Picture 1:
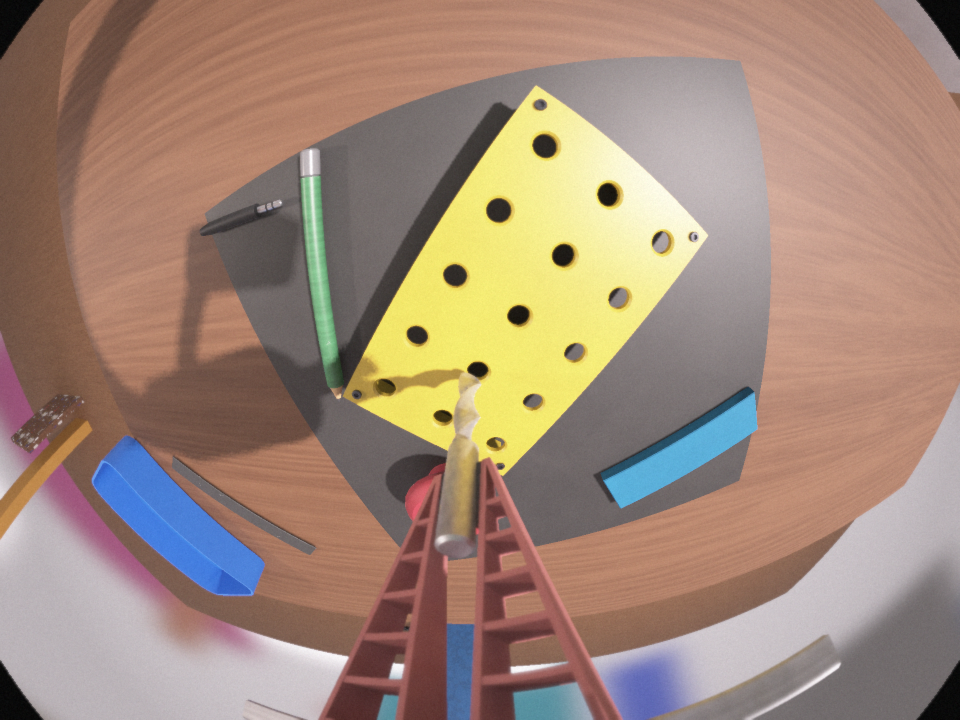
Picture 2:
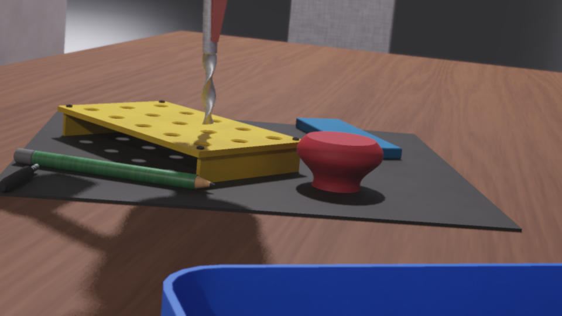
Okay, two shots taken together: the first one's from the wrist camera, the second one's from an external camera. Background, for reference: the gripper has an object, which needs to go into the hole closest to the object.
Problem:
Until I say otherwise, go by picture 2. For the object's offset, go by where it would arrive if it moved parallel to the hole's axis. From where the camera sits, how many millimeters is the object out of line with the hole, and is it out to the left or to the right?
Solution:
0.9 mm, to the left
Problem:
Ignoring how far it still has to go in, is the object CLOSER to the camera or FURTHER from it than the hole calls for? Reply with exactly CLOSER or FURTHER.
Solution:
CLOSER
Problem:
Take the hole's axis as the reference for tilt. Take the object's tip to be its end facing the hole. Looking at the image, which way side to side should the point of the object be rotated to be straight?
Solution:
Left
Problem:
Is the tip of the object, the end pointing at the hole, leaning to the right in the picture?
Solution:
Yes
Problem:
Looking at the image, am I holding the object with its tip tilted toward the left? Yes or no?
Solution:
No
